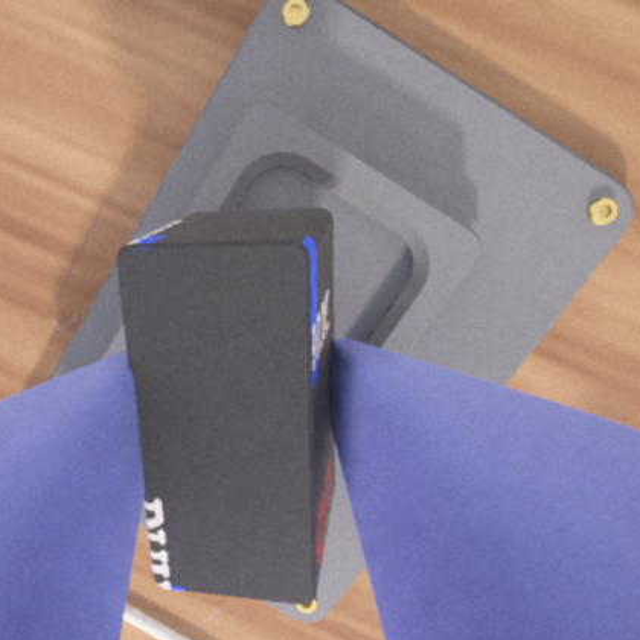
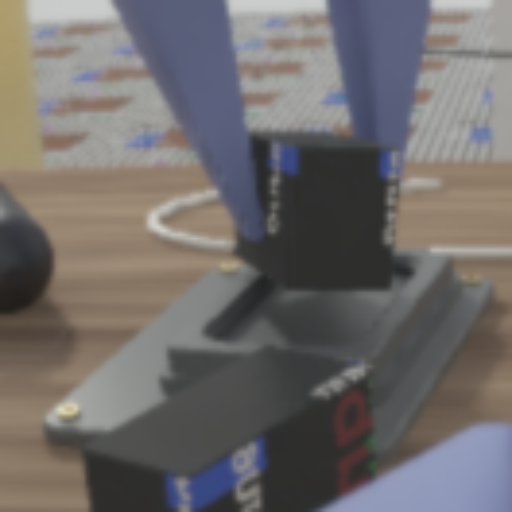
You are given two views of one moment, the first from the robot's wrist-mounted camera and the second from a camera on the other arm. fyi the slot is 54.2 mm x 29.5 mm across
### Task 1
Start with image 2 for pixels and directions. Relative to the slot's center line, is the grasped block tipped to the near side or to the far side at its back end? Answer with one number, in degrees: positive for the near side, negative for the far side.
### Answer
-9.8

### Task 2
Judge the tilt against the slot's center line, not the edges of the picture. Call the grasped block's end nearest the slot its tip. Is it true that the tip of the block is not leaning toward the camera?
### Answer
No

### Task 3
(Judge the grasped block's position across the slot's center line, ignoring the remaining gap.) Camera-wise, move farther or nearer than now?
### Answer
Nearer

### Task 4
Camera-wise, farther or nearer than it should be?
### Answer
Farther

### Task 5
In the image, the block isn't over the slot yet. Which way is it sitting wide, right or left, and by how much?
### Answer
Left, 2 mm

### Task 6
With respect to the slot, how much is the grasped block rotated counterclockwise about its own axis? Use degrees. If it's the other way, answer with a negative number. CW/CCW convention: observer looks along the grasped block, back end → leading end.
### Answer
+34.1

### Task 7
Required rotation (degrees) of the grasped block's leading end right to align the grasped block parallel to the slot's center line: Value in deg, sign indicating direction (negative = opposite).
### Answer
+6.3
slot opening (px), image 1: [255, 348]
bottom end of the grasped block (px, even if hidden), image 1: [264, 360]
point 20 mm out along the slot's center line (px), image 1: [248, 376]
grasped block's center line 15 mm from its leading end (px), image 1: [243, 397]
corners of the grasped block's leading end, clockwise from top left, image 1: [189, 215], [330, 210], [332, 491], [210, 482]
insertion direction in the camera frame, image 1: [0.11, -0.21, 0.97]
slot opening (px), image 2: [318, 294]
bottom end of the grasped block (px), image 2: [308, 272]
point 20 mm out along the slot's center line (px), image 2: [312, 201]
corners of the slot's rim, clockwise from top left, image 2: [202, 337], [293, 251], [421, 257], [348, 345]
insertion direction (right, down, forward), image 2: [0.02, 0.90, 0.44]
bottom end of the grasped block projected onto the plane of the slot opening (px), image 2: [309, 294]
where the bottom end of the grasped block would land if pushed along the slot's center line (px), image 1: [265, 354]

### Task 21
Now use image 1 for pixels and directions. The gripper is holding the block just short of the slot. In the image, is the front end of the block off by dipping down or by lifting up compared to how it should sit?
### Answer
up

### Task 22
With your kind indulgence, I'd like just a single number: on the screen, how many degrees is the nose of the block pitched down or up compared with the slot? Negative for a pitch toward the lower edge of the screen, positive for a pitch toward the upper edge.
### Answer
+8.1°
